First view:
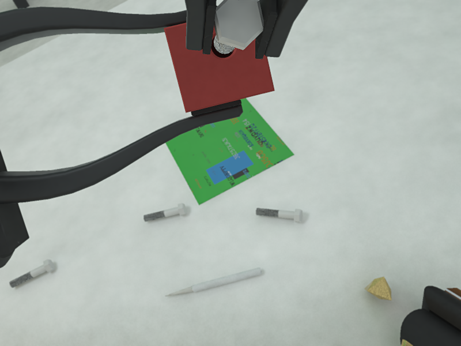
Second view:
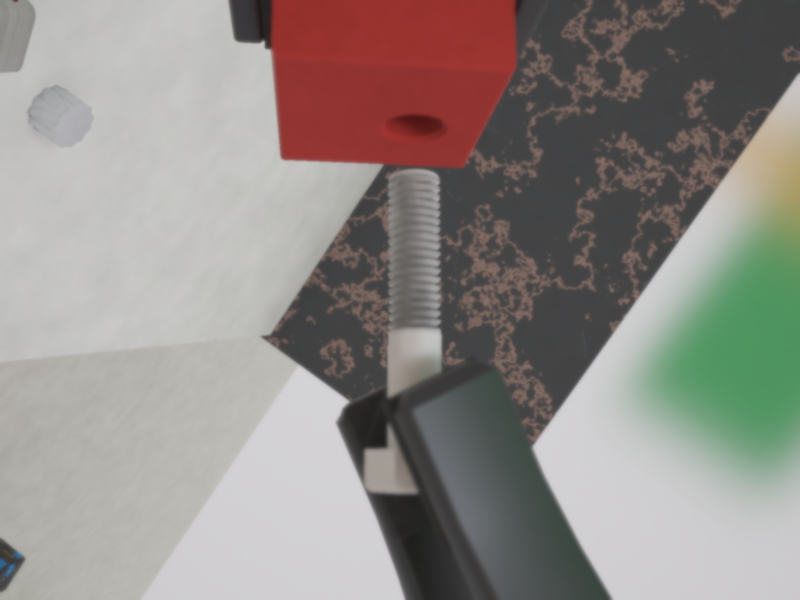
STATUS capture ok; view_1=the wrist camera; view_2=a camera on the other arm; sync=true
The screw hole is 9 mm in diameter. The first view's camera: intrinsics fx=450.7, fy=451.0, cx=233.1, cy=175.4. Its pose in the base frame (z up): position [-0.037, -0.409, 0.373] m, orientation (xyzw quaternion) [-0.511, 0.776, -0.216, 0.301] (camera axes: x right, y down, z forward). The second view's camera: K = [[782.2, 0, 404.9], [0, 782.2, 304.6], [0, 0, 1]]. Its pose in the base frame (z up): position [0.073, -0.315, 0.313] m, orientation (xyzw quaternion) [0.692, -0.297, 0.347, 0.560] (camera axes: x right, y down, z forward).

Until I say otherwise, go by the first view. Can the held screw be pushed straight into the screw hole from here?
Yes. It's lined up and straight, so push it straight in.
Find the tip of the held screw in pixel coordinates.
(224, 42)
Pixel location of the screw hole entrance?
(223, 45)
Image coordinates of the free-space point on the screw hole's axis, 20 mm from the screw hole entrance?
(227, 37)
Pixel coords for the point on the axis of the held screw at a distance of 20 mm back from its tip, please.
(229, 34)
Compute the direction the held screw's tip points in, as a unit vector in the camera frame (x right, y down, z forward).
[-0.10, -0.16, 0.98]
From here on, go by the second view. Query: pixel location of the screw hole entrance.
(413, 129)
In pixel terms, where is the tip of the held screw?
(413, 177)
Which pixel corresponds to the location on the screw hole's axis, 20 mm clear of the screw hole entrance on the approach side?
(414, 253)
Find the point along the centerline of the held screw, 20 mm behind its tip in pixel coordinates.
(414, 305)
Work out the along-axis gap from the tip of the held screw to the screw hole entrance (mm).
7.9
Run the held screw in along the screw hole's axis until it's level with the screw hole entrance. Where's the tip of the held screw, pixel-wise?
(413, 129)
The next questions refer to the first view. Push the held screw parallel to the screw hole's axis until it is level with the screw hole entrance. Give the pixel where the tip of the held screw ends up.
(222, 45)
